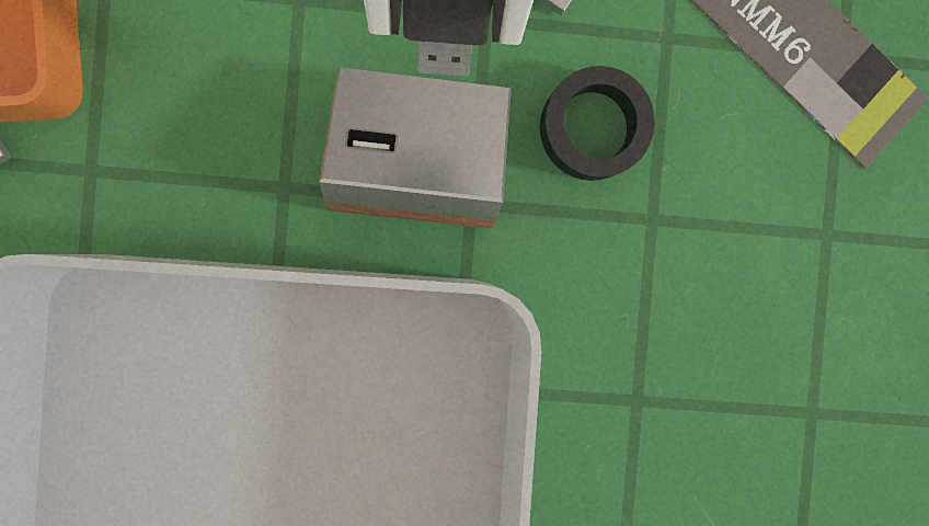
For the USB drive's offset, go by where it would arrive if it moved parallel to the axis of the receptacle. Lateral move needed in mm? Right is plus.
-17.7 mm

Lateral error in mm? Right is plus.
17.7 mm

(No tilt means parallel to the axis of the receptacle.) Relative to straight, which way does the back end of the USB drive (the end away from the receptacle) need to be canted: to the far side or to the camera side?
Camera side

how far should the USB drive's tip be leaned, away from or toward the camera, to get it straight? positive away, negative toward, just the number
+6°

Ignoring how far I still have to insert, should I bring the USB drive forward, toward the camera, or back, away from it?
I should bring it forward.

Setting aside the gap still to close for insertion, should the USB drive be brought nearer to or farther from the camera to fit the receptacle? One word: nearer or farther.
nearer
